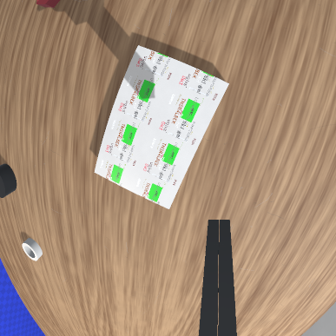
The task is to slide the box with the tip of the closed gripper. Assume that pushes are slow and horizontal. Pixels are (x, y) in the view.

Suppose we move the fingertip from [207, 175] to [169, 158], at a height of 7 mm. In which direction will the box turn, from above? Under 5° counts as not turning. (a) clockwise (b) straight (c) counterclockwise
a
